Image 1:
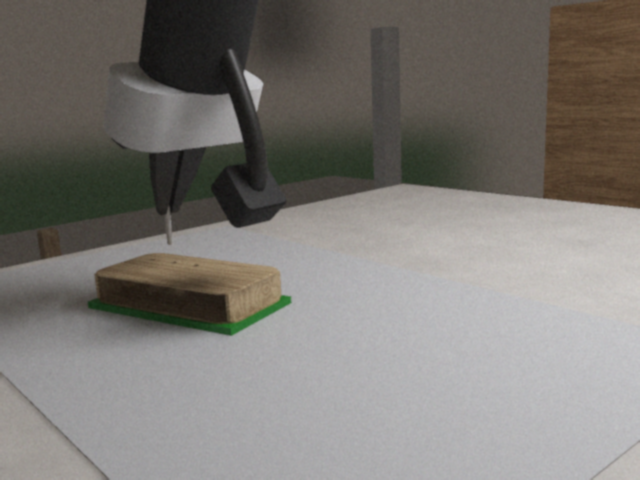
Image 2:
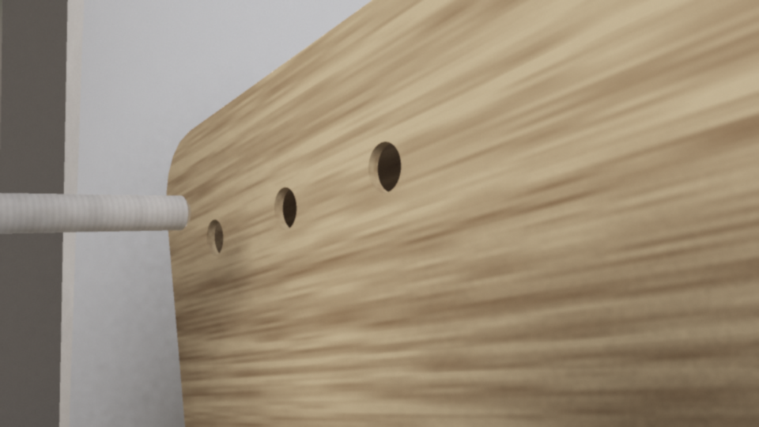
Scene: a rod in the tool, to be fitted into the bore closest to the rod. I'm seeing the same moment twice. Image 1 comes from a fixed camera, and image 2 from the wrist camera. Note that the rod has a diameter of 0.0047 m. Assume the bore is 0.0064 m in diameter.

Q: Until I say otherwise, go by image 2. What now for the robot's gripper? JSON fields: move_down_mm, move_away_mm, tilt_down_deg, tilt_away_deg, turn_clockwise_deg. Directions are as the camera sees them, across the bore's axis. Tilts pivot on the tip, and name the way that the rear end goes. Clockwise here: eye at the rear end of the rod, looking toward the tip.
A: {"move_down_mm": -0.7, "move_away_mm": -0.2, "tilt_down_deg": 0, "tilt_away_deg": 0, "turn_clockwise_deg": 0}
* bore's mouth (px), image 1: (173, 262)
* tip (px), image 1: (170, 244)
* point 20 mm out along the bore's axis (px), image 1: (170, 238)
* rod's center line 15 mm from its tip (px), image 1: (168, 226)
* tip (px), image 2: (185, 213)
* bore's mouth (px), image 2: (285, 208)
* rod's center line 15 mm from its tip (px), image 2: (69, 213)
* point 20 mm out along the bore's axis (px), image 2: (154, 207)
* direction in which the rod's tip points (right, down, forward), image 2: [0.77, 0.00, 0.63]
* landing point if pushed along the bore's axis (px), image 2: (284, 213)
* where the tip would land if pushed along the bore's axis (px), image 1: (172, 262)
